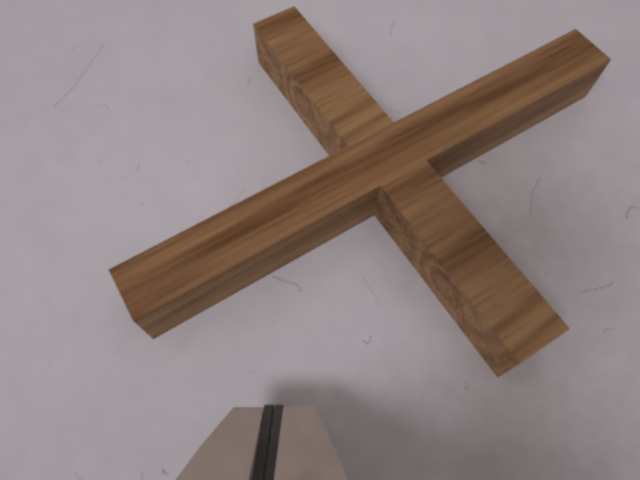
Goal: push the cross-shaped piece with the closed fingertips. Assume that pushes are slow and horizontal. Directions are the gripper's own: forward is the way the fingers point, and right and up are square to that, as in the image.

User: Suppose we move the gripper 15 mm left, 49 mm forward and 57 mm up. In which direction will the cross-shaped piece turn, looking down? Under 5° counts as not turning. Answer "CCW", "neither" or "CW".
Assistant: CW

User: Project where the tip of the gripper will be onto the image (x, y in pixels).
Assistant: (232, 165)

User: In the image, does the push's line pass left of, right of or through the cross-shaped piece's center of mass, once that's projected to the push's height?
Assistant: Left of it

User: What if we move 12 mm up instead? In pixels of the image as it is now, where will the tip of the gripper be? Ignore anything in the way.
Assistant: (273, 390)
